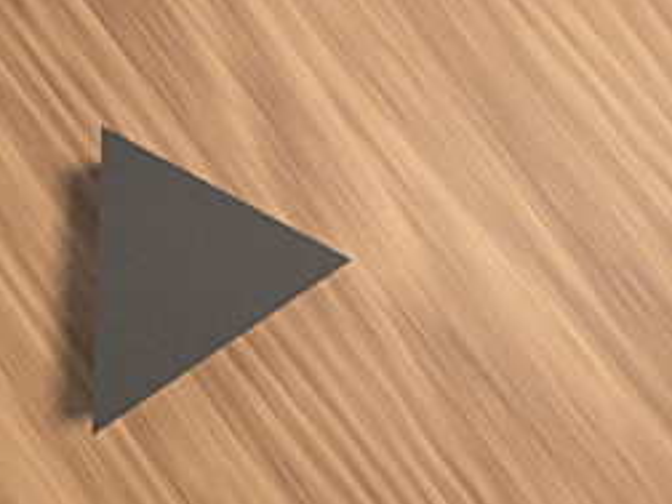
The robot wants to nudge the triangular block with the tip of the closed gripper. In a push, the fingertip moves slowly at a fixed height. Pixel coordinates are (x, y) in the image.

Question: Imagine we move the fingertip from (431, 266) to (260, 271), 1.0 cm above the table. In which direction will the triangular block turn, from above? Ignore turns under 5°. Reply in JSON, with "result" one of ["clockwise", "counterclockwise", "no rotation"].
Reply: {"result": "no rotation"}
